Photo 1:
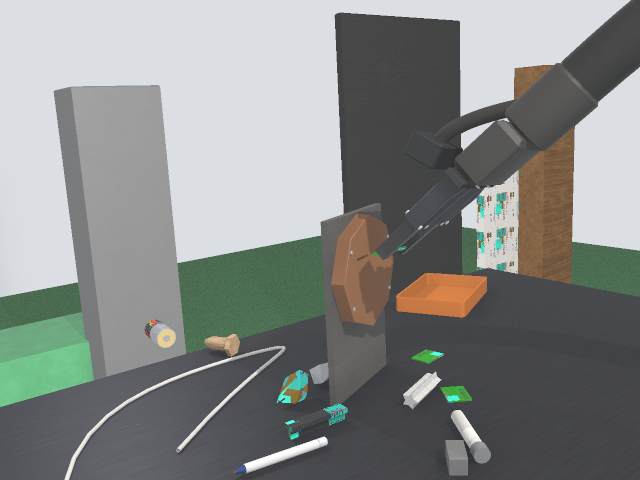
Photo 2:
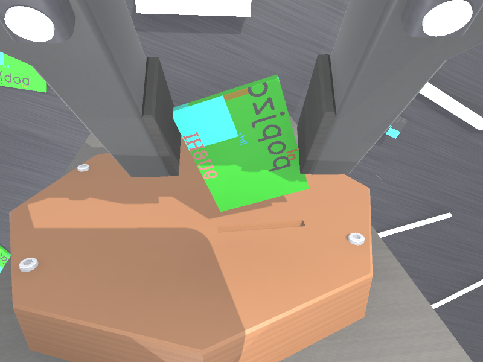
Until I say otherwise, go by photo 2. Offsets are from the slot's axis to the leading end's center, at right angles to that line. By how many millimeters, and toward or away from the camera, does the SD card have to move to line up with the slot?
4.3 mm away from the camera.
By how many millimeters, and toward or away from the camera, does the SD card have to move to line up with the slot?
4.3 mm away from the camera.
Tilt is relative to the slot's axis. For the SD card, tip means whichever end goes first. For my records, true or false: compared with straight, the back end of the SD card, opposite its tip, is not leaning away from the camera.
True
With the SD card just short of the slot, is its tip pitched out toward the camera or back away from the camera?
Back away from the camera
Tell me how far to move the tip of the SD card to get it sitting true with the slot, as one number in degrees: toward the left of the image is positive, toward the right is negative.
17°
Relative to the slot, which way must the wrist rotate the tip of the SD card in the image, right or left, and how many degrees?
Left, 17 degrees
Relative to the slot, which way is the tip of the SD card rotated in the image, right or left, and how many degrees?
Right, 17 degrees
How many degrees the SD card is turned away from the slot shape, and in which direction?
6° clockwise
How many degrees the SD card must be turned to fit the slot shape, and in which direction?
6° counterclockwise
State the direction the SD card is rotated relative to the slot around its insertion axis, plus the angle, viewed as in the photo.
clockwise, 6°
